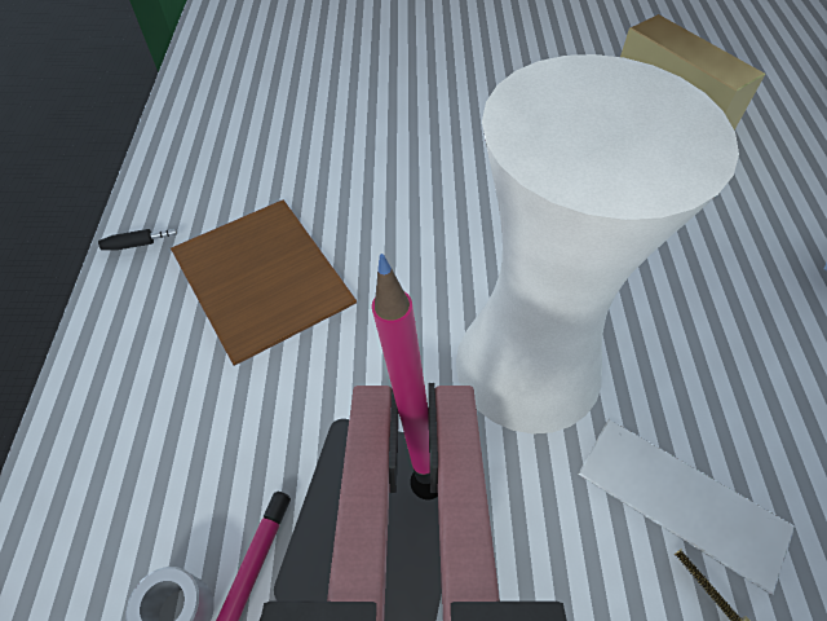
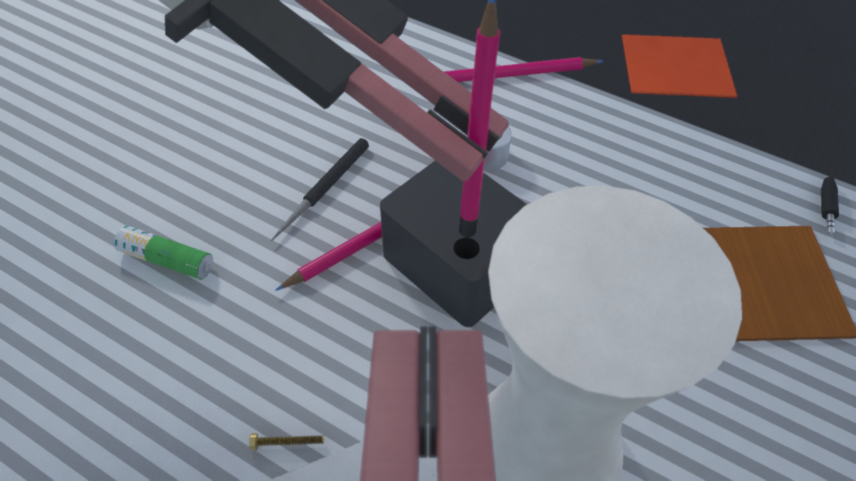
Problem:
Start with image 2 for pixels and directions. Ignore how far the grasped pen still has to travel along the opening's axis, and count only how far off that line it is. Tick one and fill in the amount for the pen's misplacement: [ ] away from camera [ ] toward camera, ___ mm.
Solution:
Away from camera, 1 mm
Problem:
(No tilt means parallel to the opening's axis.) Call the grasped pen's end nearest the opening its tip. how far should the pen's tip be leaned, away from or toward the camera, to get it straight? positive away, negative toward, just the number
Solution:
+4.9°
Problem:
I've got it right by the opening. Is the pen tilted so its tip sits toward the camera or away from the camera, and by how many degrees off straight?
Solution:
Tip toward the camera, 4.9°
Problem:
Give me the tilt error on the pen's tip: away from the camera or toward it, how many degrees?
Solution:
Toward the camera, 4.9°
